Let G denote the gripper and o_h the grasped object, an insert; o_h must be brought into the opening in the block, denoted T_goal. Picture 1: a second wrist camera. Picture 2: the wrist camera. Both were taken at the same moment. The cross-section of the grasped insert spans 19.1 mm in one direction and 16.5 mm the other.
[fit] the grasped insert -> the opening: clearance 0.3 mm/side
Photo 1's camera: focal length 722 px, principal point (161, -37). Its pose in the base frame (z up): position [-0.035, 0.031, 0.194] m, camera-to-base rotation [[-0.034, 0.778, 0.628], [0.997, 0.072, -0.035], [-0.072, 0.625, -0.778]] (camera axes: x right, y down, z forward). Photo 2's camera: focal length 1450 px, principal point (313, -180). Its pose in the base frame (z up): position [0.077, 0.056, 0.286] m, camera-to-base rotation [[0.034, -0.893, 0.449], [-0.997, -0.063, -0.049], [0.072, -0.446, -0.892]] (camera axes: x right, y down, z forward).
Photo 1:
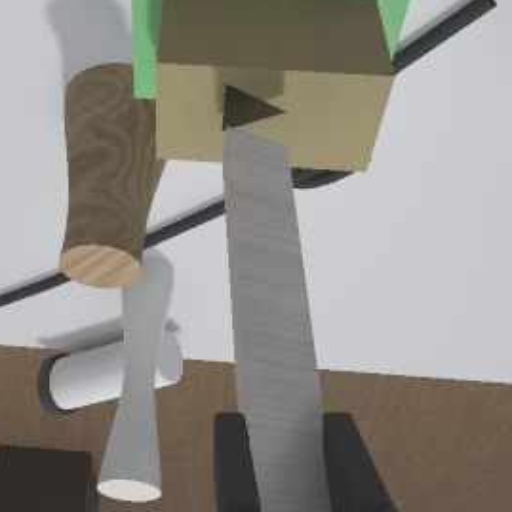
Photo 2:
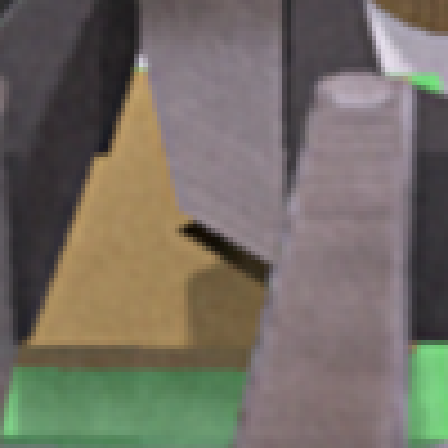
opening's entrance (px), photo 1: (244, 109)
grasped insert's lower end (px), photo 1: (245, 145)
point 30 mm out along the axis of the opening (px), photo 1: (247, 206)
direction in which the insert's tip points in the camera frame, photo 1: [0.00, -0.72, 0.70]
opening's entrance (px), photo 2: (252, 231)
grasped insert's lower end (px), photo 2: (255, 209)
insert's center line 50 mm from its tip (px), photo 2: (241, 65)
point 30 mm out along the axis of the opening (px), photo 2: (260, 187)
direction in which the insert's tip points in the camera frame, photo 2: [0.00, 0.55, 0.83]
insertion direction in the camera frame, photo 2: [-0.07, 0.45, 0.89]
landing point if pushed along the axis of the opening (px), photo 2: (252, 224)
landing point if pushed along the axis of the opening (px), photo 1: (244, 112)

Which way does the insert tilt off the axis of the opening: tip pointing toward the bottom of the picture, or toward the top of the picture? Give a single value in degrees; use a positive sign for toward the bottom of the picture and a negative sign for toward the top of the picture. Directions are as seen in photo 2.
7

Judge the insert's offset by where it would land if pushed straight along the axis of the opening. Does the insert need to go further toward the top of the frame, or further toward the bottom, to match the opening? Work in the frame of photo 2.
Further toward the bottom

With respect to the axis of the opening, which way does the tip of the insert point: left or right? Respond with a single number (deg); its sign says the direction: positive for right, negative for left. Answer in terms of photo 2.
4

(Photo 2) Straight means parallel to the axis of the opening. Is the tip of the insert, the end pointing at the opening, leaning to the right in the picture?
Yes

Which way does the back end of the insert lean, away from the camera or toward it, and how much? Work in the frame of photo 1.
Away from the camera, 7 degrees.

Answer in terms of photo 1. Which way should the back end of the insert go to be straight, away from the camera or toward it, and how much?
Toward the camera, 7 degrees.
